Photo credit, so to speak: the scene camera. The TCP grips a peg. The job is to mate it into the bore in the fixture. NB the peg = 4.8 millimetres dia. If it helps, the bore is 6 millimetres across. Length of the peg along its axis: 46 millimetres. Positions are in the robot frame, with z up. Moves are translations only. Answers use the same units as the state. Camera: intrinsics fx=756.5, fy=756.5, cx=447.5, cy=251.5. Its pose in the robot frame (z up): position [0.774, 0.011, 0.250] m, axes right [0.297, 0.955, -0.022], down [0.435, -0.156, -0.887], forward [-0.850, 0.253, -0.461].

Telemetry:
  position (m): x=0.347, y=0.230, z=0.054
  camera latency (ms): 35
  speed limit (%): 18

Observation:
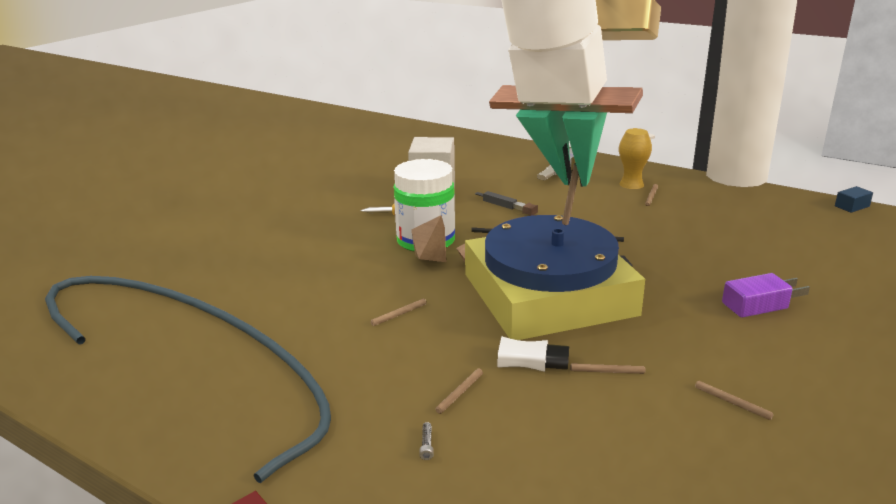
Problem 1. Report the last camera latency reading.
35 ms
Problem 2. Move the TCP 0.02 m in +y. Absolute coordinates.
x=0.347, y=0.250, z=0.054
